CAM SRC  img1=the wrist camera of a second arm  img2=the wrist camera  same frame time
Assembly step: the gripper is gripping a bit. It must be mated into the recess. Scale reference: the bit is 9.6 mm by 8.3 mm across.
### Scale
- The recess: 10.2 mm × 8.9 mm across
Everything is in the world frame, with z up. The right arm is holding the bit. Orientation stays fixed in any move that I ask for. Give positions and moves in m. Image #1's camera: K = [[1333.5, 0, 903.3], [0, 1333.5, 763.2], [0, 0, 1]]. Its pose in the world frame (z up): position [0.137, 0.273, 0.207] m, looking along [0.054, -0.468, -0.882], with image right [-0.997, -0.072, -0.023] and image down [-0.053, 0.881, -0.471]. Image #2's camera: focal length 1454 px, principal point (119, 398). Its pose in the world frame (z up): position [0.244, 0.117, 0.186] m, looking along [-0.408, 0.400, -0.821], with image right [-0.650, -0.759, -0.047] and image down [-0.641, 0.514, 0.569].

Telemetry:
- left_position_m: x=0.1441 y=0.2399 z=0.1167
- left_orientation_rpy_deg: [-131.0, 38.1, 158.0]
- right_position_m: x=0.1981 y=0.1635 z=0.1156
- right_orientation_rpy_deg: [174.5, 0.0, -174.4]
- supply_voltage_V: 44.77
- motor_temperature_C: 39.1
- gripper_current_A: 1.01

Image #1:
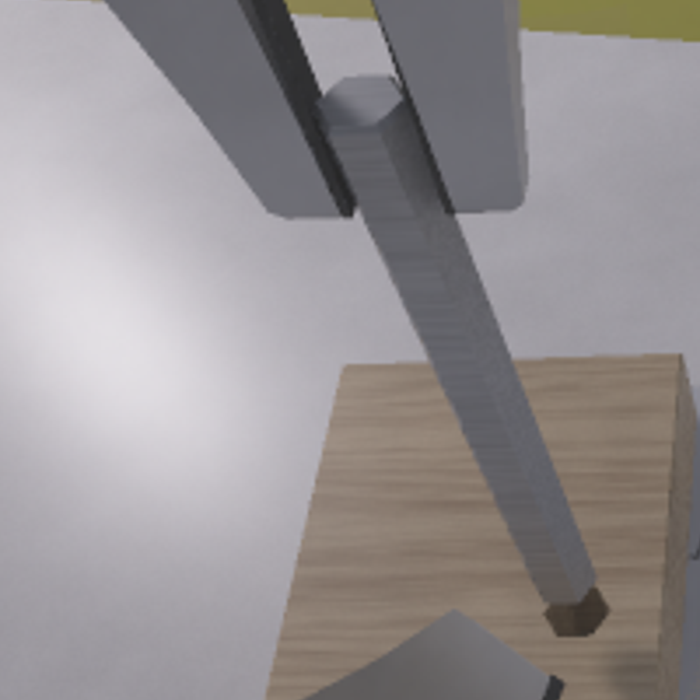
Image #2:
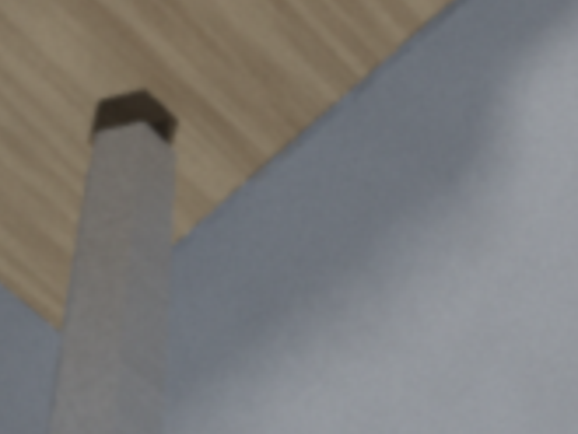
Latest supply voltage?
44.77 V
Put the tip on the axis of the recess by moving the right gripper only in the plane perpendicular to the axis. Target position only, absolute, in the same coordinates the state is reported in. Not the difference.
x=0.1982 y=0.1636 z=0.1156
